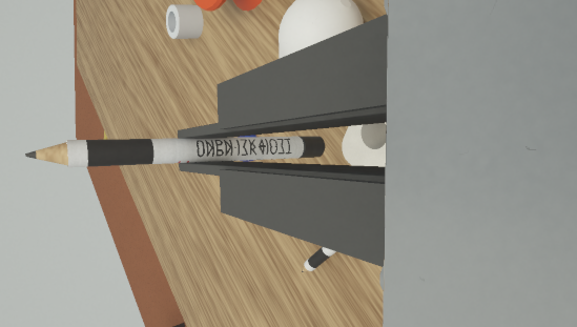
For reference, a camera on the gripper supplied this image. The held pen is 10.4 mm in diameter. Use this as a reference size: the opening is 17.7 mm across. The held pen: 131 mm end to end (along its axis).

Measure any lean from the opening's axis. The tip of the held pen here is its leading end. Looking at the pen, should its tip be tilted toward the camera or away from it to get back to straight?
away

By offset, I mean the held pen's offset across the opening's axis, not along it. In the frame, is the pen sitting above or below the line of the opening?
Below

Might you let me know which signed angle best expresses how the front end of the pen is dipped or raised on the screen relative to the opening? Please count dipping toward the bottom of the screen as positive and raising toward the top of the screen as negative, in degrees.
+7°

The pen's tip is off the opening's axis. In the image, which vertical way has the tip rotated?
Down

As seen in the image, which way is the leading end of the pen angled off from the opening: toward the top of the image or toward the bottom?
bottom
